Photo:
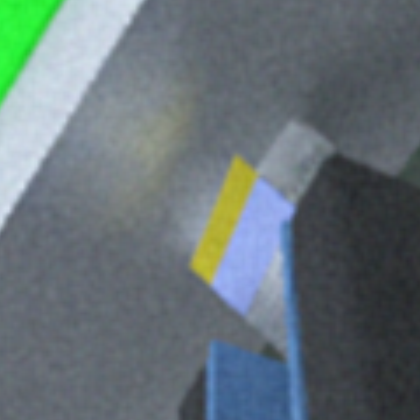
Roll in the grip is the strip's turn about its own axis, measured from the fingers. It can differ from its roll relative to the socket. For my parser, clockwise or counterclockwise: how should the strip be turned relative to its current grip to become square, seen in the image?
clockwise
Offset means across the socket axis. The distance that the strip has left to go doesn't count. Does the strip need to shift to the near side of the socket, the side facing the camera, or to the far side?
far
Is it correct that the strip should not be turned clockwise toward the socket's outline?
No
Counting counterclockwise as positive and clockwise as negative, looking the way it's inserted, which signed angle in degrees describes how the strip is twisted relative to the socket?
22°
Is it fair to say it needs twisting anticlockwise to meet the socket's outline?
No
